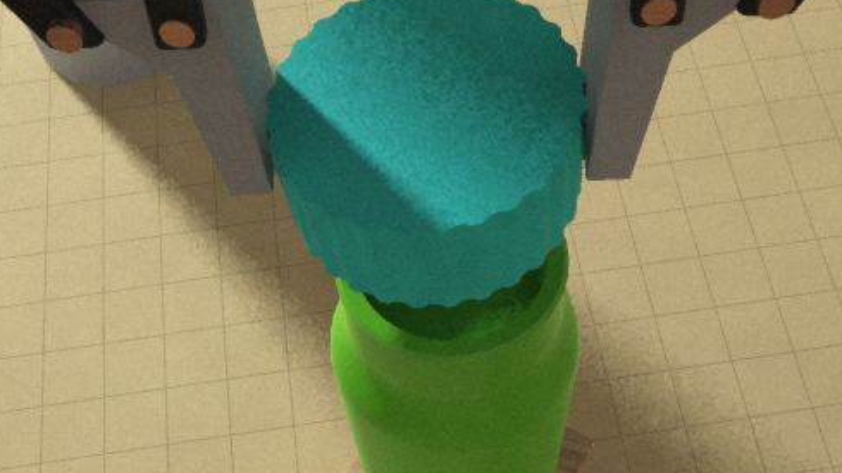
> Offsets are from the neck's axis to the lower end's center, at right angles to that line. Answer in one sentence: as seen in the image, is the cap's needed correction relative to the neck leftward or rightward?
Its needed correction is rightward.

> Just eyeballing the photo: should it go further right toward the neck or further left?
It should go further right.

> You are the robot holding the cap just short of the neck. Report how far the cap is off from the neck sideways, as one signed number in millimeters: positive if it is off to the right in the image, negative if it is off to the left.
-2.3 mm

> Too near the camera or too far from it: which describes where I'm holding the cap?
Too far from it.

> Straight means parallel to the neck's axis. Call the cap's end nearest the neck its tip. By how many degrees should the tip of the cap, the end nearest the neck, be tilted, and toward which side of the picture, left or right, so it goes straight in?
3° to the left

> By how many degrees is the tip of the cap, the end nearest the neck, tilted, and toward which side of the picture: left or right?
3° to the right
